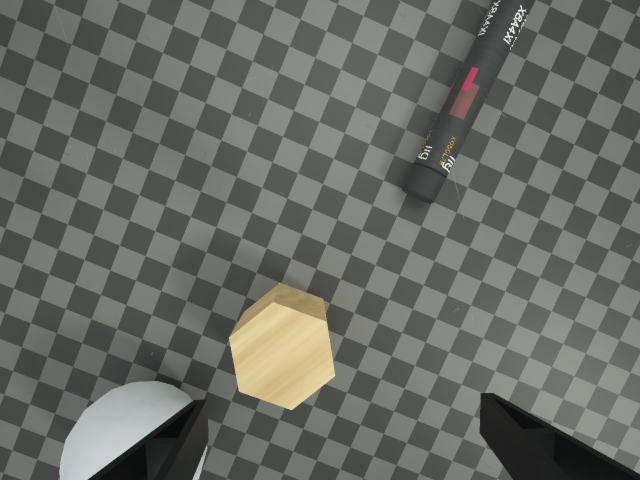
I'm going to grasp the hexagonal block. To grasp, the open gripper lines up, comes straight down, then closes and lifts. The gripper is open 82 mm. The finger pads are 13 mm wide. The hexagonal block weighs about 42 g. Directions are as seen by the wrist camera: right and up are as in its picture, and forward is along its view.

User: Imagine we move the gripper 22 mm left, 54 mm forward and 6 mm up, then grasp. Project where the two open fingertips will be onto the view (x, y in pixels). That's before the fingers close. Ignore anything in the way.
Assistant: (191, 348) and (379, 344)

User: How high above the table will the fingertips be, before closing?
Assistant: 46 mm

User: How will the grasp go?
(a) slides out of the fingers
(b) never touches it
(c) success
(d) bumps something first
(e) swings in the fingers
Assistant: b
